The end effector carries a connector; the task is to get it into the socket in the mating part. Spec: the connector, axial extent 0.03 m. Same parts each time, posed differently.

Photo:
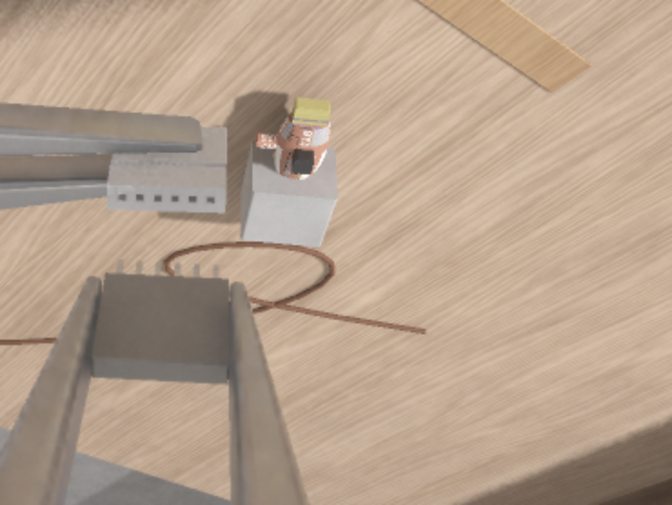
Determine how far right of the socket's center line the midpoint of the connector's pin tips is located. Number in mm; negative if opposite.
+1.3

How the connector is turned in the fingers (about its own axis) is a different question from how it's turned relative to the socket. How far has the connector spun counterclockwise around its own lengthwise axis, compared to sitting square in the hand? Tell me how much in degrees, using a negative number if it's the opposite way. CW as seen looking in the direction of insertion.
-1

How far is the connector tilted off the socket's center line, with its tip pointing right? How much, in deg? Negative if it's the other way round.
0

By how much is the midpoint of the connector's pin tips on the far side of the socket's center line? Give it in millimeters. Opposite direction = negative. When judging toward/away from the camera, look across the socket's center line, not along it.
+1.0

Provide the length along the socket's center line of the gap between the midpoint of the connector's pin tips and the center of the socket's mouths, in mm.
19.0 mm

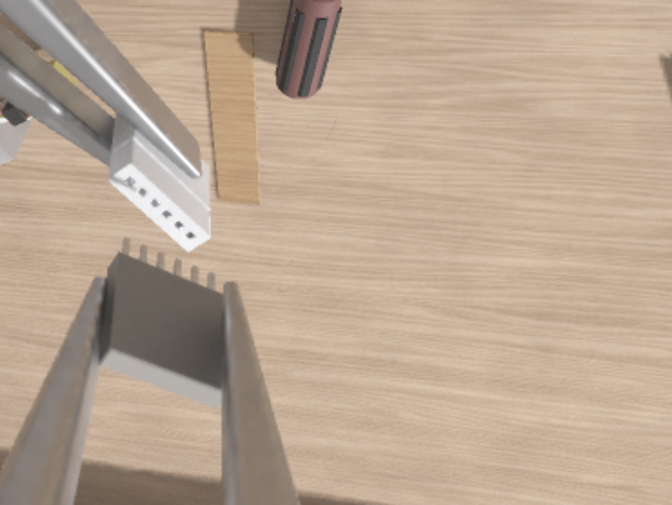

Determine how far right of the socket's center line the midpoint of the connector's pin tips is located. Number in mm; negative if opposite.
+2.1

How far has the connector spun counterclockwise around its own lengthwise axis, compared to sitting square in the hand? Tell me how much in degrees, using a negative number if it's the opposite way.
-27

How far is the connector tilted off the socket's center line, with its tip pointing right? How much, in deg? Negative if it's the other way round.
0

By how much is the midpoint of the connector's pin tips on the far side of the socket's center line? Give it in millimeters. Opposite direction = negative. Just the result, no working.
+1.0

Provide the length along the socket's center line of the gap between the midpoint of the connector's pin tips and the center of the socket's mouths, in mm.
12.6 mm

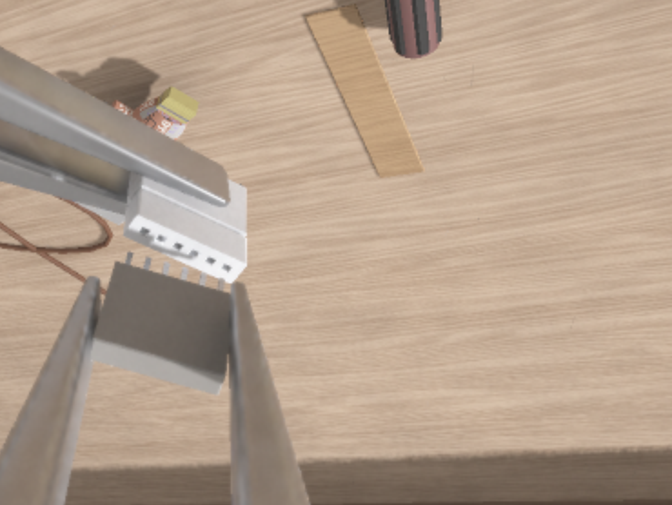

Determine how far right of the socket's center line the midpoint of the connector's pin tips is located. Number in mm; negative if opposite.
-1.6

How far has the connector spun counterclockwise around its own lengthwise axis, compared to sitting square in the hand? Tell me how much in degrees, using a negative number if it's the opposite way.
-14

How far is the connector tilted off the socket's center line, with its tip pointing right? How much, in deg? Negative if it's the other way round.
+4

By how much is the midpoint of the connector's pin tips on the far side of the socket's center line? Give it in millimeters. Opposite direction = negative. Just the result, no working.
+1.4

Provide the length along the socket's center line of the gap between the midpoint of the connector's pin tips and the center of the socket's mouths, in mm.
3.3 mm

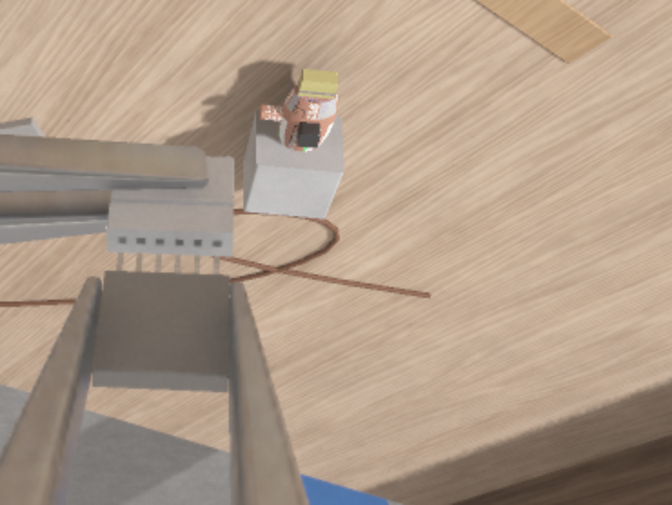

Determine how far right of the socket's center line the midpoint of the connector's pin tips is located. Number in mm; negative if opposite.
0.0

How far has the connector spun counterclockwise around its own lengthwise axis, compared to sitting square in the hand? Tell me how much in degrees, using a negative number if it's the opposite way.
0

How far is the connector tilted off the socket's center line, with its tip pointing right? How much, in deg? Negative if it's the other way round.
0

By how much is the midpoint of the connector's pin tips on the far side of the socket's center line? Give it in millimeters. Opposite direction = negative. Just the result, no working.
0.0

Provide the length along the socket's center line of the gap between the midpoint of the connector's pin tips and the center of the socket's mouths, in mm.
3.6 mm

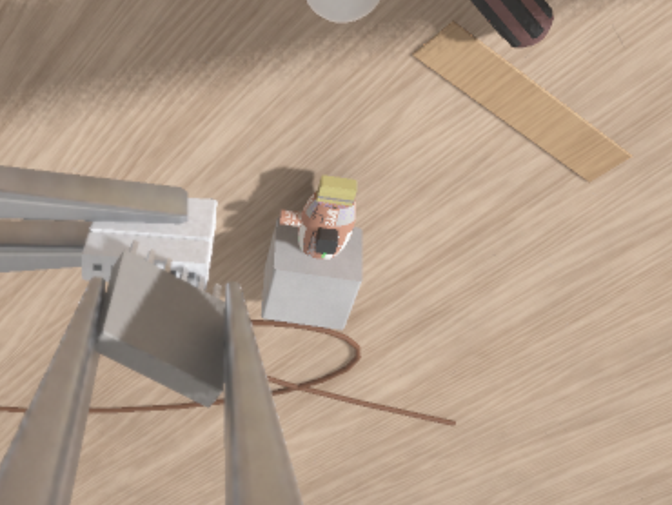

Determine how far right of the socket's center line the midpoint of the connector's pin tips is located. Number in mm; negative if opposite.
+5.6

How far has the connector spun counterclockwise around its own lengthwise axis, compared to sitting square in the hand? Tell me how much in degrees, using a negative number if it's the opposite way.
-29

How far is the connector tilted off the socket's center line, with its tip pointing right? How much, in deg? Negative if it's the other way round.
0

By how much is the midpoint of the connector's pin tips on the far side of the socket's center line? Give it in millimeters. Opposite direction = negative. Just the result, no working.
-3.3

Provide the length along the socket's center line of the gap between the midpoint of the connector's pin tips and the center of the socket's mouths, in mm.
0.1 mm

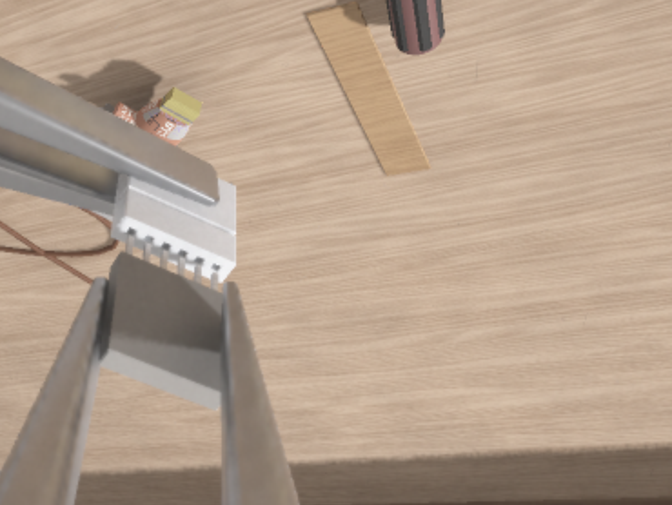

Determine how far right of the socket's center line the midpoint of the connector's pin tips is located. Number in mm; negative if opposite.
0.0

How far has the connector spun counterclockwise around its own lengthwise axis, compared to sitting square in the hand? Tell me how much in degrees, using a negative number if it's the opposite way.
-28

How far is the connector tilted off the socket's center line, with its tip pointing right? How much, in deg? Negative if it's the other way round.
0

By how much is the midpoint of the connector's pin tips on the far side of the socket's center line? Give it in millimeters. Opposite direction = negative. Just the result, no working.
-0.1

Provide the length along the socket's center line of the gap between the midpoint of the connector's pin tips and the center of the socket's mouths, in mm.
1.8 mm

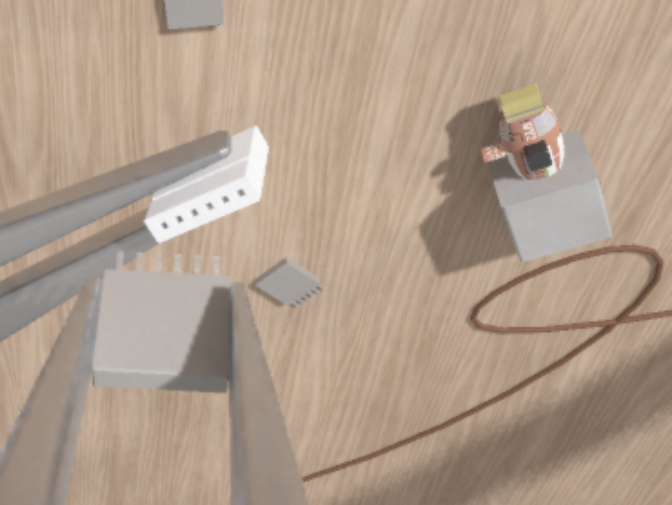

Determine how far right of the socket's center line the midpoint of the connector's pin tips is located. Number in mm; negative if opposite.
-3.7

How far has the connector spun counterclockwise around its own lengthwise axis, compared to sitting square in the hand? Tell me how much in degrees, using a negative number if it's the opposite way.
-1

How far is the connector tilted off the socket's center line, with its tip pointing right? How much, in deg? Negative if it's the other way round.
-8

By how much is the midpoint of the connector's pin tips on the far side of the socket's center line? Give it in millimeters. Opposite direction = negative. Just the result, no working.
-0.4

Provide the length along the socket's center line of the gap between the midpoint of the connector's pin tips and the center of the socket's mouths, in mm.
19.4 mm
